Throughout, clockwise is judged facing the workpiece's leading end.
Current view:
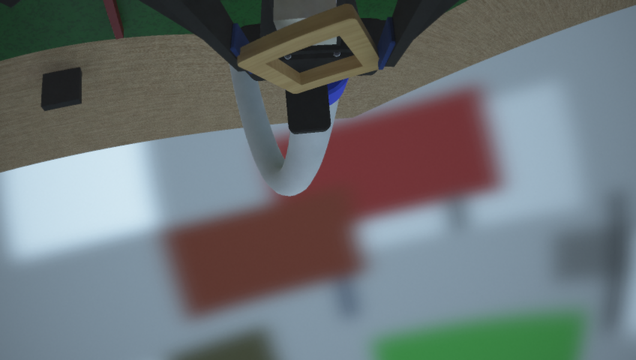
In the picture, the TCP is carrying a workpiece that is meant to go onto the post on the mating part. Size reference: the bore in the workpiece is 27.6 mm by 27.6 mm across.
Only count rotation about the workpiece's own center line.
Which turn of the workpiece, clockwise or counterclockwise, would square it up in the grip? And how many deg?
22 deg counterclockwise
